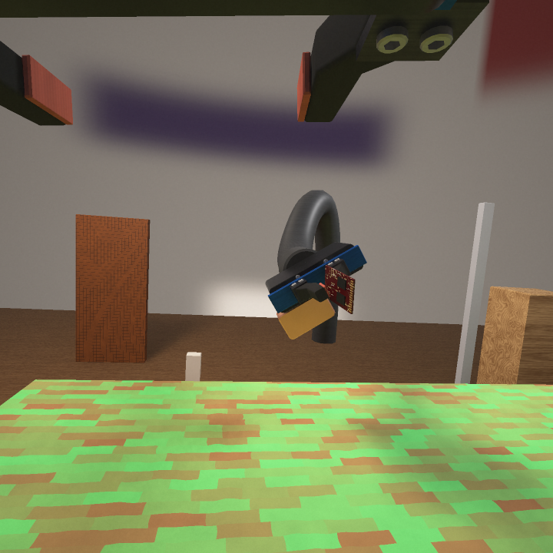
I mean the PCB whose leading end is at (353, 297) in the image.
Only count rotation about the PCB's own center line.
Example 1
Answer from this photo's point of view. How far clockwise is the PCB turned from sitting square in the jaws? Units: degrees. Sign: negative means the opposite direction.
27.7
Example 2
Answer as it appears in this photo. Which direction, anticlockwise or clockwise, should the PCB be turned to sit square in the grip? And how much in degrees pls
27.7 degrees anticlockwise
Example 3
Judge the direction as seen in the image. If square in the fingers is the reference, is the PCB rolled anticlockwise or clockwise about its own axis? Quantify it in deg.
27.7 degrees clockwise
